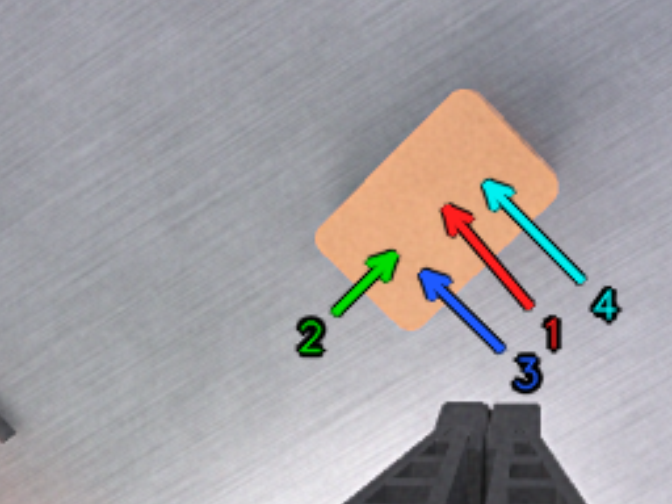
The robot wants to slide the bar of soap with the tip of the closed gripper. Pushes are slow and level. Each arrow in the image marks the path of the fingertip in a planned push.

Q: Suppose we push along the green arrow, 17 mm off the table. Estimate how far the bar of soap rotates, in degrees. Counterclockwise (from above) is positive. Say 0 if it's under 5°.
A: 0
